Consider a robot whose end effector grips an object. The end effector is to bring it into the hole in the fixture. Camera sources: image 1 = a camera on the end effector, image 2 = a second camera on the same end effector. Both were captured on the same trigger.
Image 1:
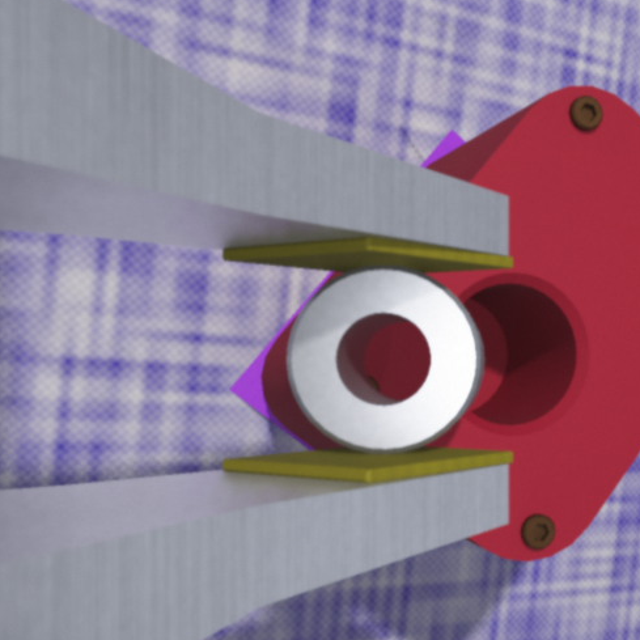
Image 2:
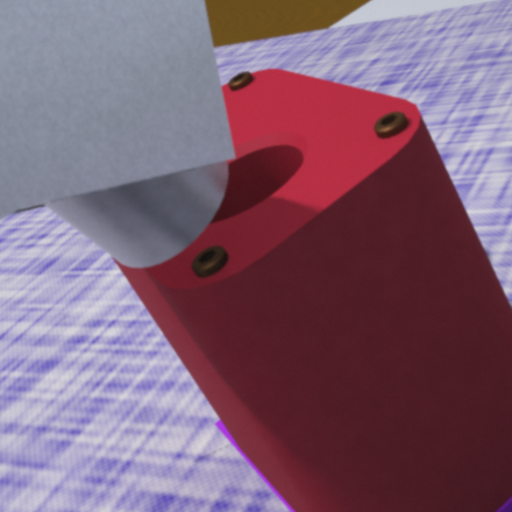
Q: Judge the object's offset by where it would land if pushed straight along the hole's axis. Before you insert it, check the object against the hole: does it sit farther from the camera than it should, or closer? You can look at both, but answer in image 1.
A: Closer

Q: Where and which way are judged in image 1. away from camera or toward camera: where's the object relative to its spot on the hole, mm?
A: toward camera, 15.6 mm

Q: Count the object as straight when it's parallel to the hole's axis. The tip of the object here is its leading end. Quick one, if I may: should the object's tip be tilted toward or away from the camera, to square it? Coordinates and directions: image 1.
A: Toward

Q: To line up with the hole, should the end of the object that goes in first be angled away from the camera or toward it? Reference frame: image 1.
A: toward

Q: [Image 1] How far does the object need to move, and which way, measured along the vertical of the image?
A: 0.7 mm toward the top
